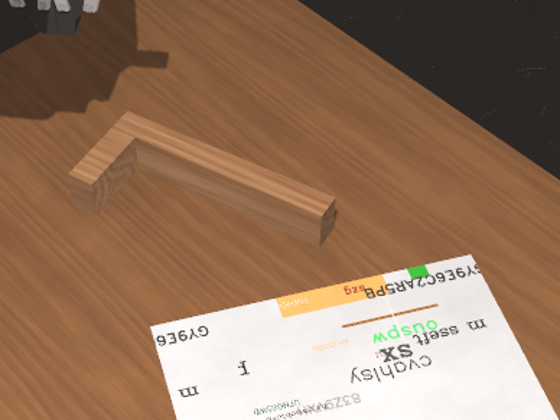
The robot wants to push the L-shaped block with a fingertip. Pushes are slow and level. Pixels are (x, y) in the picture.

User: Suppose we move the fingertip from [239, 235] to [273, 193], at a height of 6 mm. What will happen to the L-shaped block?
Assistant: It slides, and turns counterclockwise by about 20° (seen from above).
